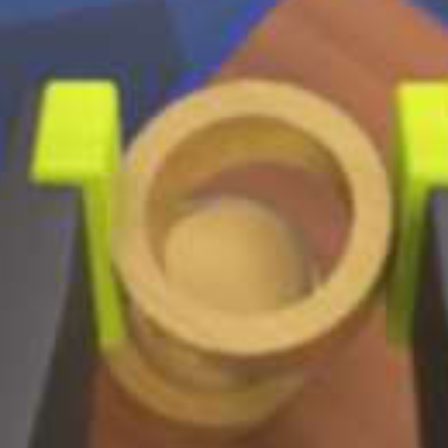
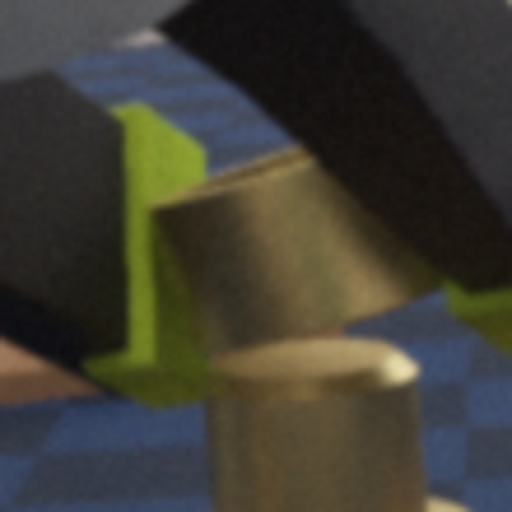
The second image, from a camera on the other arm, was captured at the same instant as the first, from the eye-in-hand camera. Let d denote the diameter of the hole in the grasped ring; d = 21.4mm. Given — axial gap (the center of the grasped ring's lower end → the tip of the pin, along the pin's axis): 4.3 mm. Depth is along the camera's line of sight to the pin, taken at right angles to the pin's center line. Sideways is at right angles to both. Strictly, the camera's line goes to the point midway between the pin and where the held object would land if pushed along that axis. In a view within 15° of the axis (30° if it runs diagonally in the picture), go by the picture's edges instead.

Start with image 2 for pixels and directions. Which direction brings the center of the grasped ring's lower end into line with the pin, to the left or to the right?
Left
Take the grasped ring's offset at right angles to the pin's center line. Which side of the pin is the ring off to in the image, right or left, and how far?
Right, 3.5 mm
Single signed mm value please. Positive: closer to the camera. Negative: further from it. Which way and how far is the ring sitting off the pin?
-0.9
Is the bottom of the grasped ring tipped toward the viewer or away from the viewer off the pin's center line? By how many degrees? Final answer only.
Toward, 5 deg
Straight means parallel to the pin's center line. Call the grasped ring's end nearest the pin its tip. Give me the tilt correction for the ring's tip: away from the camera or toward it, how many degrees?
Away from the camera, 5°
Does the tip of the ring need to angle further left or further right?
Further left
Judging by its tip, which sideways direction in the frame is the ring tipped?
Right
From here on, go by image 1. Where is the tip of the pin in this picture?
(228,278)
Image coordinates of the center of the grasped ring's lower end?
(260,252)
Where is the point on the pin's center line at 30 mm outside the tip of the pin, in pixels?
(270,199)
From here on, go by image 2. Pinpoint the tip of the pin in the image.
(305,358)
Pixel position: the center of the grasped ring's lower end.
(339,309)
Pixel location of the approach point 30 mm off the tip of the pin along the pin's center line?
(277,44)
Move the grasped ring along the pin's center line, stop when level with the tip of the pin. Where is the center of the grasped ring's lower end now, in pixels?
(343,353)
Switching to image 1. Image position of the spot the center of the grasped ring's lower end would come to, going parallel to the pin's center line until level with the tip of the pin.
(255,261)
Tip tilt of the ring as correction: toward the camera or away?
As correction, the tip should be tilted 6° toward the camera.
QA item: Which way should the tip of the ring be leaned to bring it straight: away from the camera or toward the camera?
The tip should be leaned 6° toward the camera.
